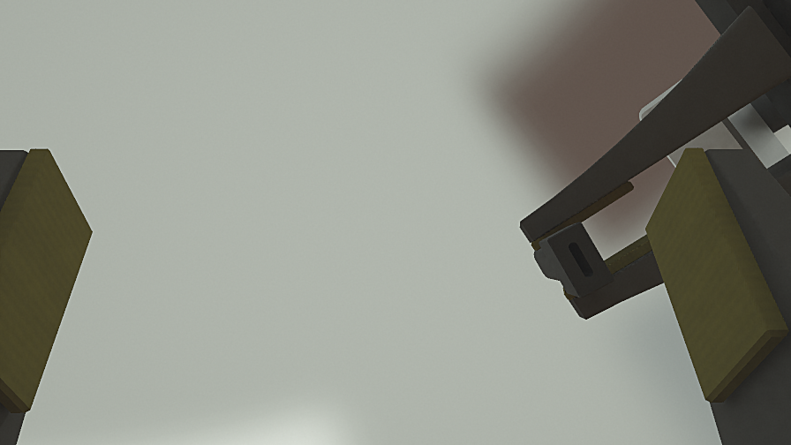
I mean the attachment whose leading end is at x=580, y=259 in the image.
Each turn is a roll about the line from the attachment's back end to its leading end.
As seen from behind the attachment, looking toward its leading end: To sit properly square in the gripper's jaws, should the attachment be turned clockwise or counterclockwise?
Clockwise
